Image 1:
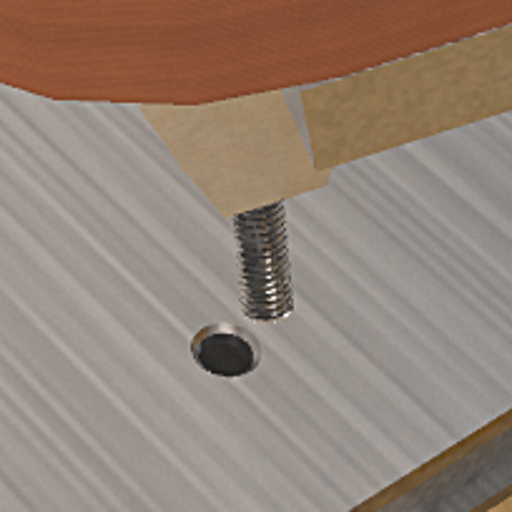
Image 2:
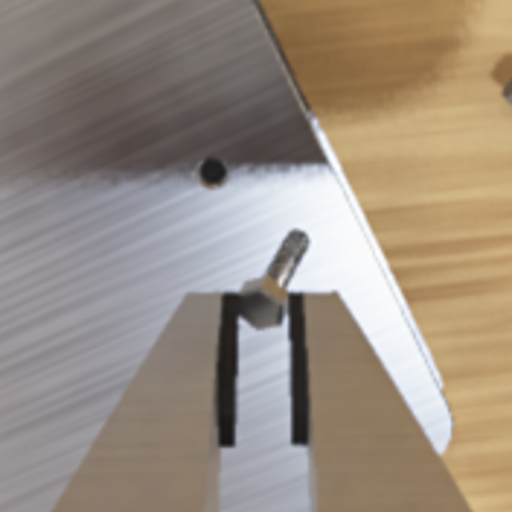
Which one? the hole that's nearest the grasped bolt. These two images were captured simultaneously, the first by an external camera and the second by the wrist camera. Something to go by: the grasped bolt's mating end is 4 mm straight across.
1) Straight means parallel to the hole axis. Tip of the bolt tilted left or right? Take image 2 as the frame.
Right

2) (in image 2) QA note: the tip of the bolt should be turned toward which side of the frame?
Left

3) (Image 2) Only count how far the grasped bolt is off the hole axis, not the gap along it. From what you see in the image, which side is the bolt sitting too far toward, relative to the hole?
The right

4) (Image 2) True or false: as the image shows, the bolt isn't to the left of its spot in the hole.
True

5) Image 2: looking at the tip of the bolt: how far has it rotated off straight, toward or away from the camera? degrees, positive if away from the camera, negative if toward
-5°

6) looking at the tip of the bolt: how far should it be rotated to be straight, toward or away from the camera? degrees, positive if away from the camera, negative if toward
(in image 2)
+5°

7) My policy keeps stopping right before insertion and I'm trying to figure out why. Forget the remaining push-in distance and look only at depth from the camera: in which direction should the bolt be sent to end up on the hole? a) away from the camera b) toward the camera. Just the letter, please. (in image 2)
b
